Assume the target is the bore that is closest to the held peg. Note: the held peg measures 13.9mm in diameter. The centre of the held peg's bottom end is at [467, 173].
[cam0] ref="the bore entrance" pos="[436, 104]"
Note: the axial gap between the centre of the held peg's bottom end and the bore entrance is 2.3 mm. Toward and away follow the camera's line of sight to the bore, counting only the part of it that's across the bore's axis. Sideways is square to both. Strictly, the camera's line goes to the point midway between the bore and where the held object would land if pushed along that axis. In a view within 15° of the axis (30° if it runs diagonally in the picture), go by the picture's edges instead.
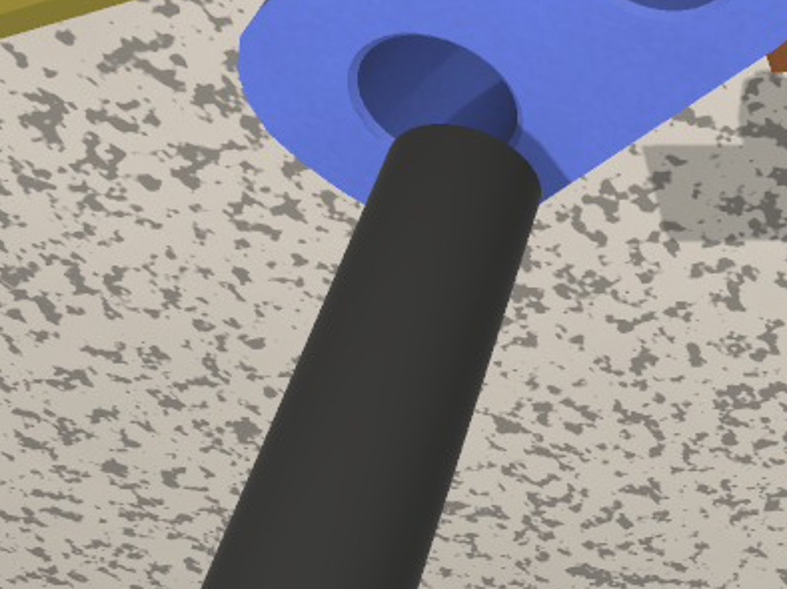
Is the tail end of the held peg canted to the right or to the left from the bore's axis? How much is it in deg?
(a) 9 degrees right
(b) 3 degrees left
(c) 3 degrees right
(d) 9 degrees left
c
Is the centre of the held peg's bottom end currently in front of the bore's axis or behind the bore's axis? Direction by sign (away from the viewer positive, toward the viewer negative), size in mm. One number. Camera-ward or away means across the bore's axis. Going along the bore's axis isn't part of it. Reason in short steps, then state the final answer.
Tip at [467, 173], bore at [436, 104]
Gap along the axis ≈ 2.3 mm
Pushed straight in, it lands at [474, 158]
Its miss has a component of 32.5 px away from the viewer
Scale that way ≈ 7.74 px/mm
Offset = 32.5 / 7.74 = 4.2 mm
So: 4.2
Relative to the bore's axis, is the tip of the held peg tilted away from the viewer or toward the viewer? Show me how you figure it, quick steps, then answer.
If it were straight, the held peg would be seen about 45° from end-on
It's seen about 49° from end-on
Its tail end leans 49 - 45 = 4° away from the viewer, so its tip points toward the viewer
So: Toward
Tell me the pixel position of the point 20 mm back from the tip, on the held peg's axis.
[405, 339]
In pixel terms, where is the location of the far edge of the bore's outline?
[413, 154]
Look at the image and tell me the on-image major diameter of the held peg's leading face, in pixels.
143
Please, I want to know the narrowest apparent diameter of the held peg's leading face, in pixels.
86
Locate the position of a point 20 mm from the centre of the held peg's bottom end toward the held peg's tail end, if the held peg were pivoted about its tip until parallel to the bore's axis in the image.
[398, 325]
